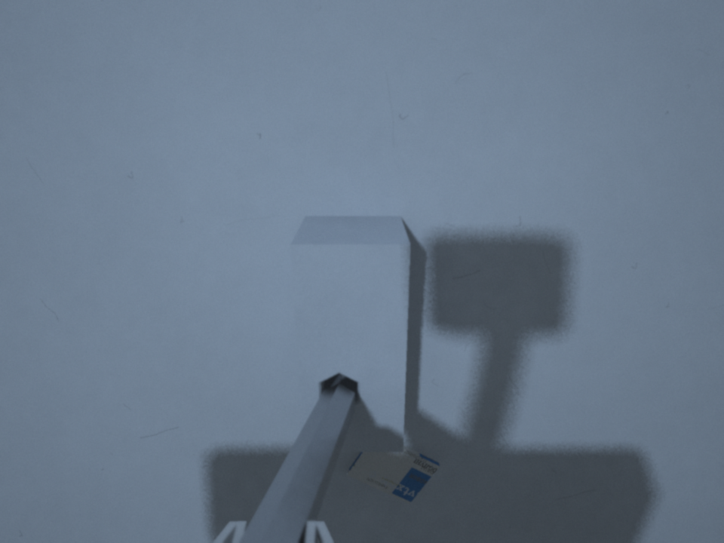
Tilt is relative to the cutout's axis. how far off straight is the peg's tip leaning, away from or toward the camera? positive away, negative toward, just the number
+11°
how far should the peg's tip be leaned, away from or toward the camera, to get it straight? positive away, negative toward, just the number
-11°
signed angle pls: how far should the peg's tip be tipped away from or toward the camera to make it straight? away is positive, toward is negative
-11°
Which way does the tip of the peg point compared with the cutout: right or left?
Right
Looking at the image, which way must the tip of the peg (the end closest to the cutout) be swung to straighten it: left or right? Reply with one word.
left
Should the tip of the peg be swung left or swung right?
It should be swung left.
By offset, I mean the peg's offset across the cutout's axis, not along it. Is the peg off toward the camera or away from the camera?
away from the camera
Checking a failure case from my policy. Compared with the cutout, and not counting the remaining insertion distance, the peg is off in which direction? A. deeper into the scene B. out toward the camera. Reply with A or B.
A
